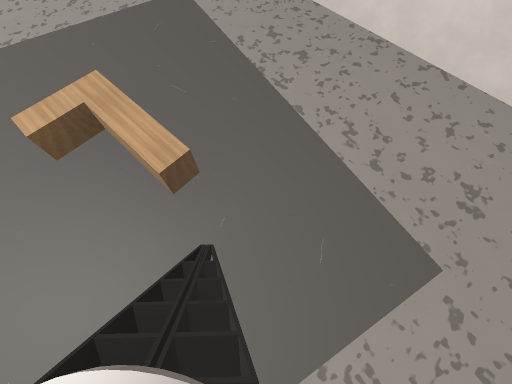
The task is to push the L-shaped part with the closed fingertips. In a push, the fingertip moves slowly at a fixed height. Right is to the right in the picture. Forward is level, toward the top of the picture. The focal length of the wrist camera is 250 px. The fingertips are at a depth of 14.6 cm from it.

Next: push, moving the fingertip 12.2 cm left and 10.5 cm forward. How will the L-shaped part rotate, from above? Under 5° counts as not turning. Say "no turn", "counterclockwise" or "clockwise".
clockwise

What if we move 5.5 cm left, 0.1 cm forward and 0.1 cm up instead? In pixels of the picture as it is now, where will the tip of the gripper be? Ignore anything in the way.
(113, 248)

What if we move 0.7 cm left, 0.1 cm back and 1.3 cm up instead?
(188, 244)

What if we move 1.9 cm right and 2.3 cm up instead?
(236, 237)

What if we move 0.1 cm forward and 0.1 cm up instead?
(207, 247)
